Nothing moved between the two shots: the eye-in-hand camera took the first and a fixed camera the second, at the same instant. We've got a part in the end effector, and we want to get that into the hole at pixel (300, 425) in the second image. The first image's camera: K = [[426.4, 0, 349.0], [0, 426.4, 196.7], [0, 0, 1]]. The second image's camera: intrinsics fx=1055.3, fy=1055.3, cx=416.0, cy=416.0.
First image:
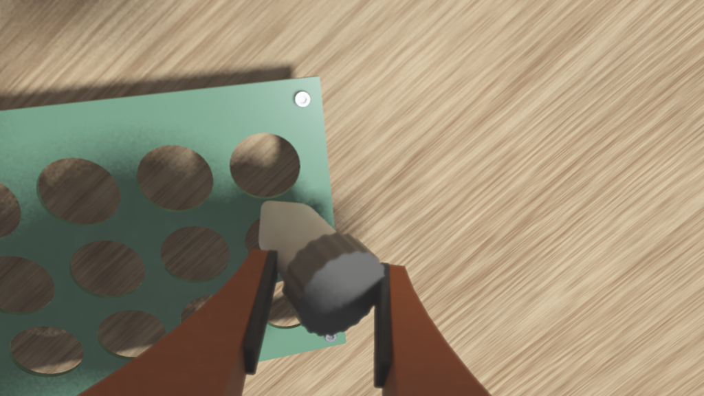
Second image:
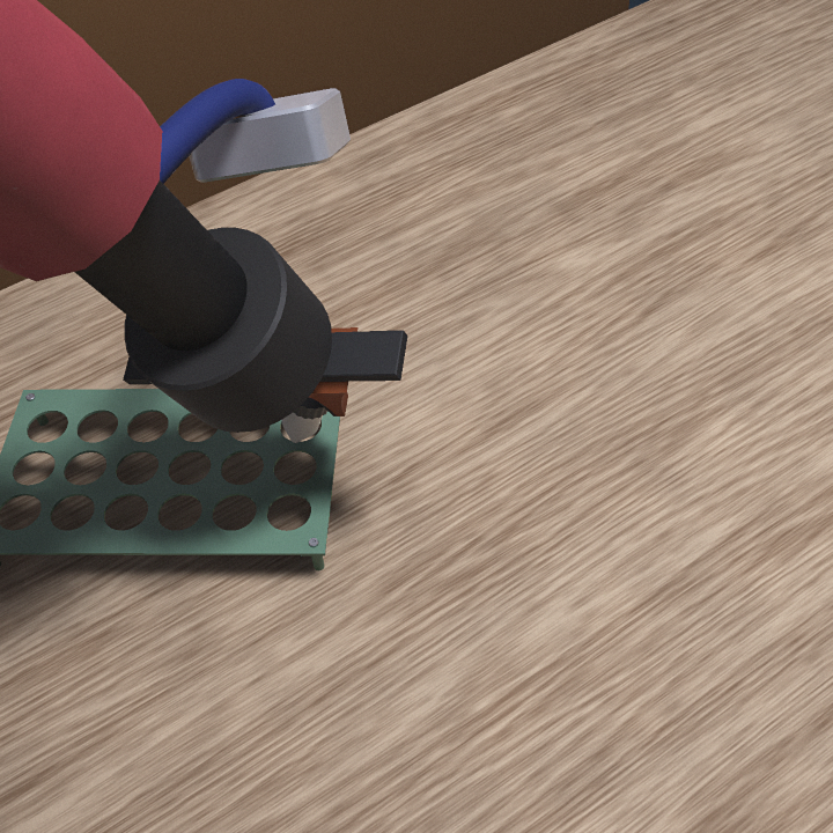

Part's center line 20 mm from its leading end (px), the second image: (302, 416)
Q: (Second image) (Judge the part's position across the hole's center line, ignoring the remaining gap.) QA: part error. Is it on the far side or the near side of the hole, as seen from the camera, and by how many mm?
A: Near side, 10.5 mm
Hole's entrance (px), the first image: (265, 167)
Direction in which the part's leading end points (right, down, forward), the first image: [-0.52, -0.41, 0.75]
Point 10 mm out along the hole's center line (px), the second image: (297, 412)
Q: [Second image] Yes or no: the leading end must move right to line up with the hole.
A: Yes
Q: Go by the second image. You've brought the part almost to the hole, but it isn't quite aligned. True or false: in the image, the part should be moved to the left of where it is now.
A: False
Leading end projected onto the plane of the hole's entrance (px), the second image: (296, 443)
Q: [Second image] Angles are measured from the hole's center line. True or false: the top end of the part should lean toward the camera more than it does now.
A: False
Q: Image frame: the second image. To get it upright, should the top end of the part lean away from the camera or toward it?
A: away
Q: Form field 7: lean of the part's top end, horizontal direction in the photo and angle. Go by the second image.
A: Right, 16°
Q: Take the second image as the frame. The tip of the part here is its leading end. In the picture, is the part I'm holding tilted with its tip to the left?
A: Yes
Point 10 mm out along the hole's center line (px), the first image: (266, 179)
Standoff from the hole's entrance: 3.7 mm
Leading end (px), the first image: (268, 207)
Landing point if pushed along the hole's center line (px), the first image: (267, 202)
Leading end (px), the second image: (294, 438)
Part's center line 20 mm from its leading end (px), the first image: (296, 240)
